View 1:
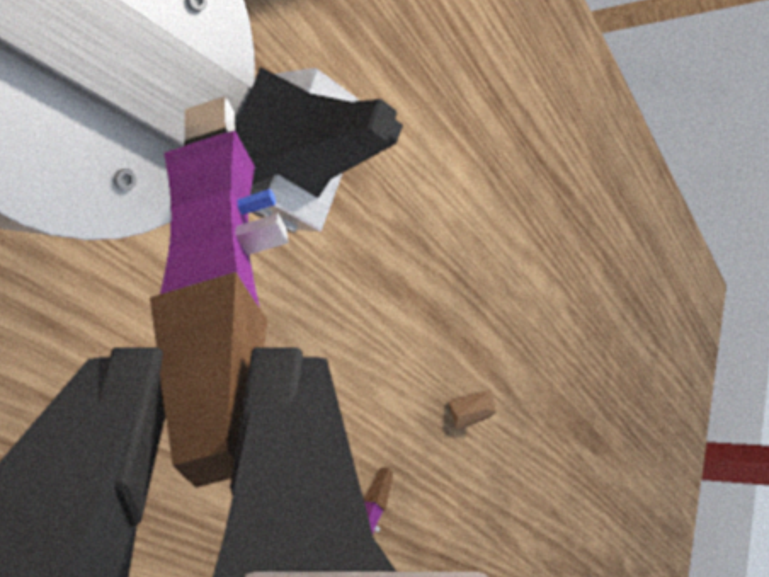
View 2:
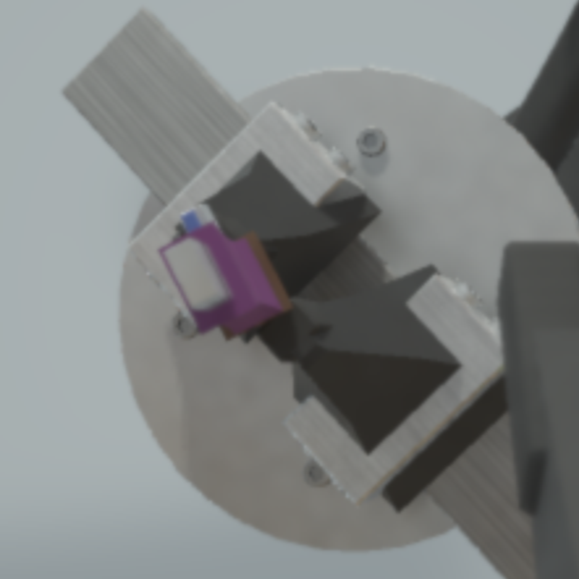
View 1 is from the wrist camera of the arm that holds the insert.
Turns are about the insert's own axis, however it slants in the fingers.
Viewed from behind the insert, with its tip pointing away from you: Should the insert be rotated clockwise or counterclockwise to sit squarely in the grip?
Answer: clockwise

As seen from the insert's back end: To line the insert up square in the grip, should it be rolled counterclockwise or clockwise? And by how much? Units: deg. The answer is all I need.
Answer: clockwise, 16°

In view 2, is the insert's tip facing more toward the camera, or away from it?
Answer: toward

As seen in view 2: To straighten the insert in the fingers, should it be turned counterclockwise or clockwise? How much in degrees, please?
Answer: counterclockwise, 16°
